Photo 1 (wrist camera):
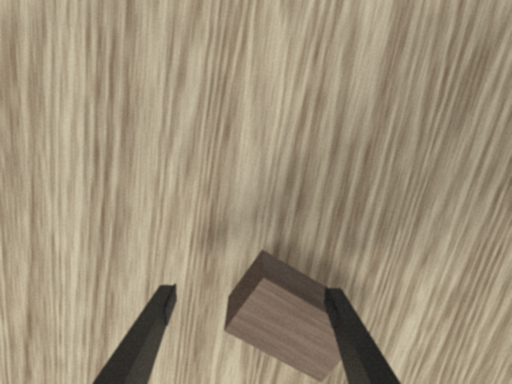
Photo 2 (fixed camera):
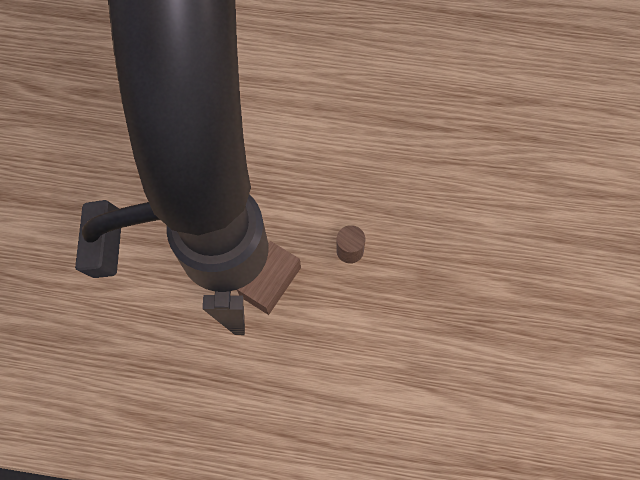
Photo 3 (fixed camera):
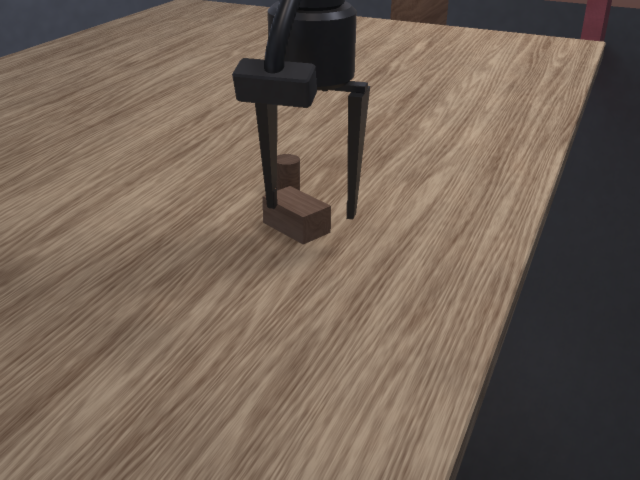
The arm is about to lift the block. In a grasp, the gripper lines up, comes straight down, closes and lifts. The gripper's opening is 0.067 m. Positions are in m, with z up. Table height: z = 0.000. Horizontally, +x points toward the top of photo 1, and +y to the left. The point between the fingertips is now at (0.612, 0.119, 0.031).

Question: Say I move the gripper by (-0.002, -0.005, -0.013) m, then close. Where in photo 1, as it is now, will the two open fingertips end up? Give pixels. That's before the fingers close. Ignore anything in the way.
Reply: (193, 279) and (329, 281)

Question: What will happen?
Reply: It slips out as the fingers close.
